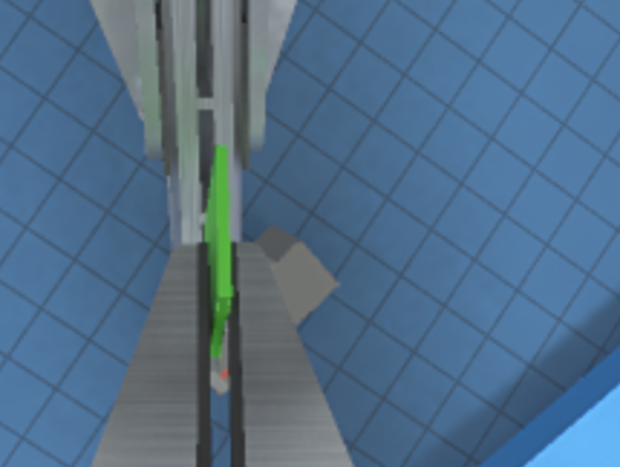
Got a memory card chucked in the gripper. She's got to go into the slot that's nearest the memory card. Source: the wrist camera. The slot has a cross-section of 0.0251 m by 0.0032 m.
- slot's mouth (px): (207, 163)
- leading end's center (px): (215, 187)
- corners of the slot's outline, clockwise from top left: (197, 109), (213, 108), (215, 212), (200, 214)
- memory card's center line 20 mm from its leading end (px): (216, 275)
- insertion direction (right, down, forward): [-0.08, -0.52, 0.85]
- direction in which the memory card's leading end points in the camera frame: [0.01, -0.73, 0.68]
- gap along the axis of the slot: 12.0 mm

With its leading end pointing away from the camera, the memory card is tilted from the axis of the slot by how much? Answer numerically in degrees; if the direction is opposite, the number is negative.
-14

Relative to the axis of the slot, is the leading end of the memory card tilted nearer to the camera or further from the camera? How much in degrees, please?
14° nearer

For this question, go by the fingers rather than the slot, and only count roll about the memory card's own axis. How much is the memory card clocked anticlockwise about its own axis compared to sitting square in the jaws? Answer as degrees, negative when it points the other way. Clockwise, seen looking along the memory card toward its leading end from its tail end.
-6

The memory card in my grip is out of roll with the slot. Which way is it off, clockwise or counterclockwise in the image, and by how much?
Clockwise, by 5°.

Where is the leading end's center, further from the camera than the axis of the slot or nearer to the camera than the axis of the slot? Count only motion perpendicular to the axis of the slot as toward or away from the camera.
nearer
